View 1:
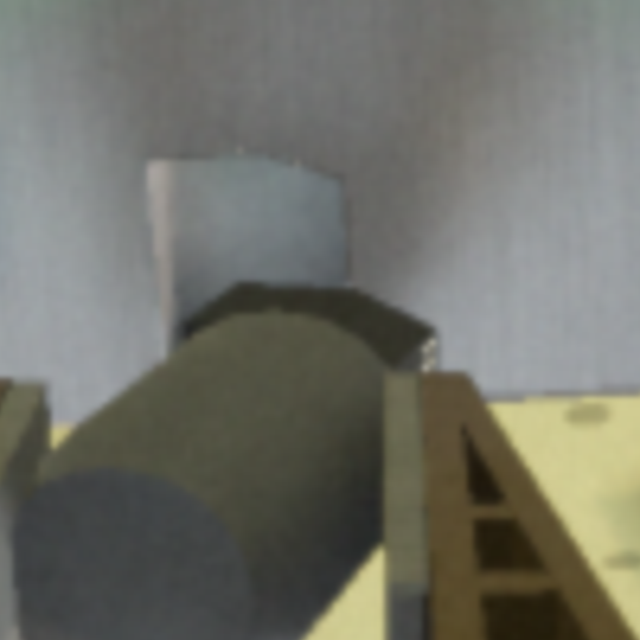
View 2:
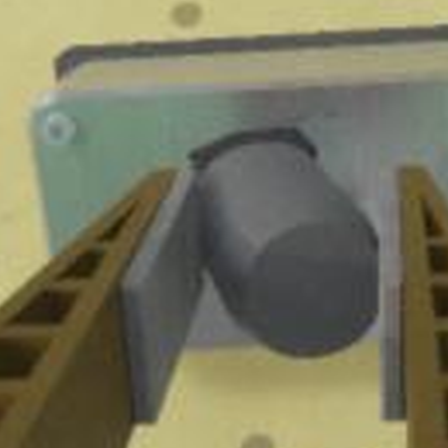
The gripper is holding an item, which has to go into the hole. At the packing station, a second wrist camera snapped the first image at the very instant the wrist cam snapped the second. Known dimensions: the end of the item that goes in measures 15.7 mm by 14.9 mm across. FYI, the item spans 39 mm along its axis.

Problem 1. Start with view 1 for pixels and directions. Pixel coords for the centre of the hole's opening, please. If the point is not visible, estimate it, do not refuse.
(250, 255)

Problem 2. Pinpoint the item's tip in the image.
(339, 391)

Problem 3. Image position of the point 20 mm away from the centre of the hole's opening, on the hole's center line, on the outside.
(235, 322)

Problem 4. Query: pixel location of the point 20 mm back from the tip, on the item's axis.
(244, 484)

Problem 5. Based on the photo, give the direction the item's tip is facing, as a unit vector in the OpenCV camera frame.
[0.29, -0.35, 0.89]

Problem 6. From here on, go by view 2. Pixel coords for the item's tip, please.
(245, 187)

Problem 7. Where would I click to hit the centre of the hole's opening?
(311, 169)

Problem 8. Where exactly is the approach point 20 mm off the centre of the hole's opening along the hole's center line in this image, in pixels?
(303, 211)

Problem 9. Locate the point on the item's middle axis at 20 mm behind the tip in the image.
(276, 234)

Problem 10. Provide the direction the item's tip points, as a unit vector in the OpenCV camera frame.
[-0.29, -0.32, 0.90]

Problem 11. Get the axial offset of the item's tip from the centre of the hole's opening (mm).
23

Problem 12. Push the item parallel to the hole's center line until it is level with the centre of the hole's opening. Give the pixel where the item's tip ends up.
(260, 141)

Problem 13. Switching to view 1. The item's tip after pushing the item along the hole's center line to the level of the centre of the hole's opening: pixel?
(344, 308)

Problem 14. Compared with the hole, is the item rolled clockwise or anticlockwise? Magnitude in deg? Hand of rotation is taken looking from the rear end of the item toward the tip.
2 degrees clockwise

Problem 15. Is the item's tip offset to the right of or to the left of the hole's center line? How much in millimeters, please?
8 mm right

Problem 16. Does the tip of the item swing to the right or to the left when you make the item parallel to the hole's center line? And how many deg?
17 degrees left

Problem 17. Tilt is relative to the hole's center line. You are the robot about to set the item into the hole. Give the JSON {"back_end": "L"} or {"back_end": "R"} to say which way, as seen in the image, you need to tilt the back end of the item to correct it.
{"back_end": "R"}

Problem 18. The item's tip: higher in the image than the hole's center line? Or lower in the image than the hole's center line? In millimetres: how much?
4 mm lower

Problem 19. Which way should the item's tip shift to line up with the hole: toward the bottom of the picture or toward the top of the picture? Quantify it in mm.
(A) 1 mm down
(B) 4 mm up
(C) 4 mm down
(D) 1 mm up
B
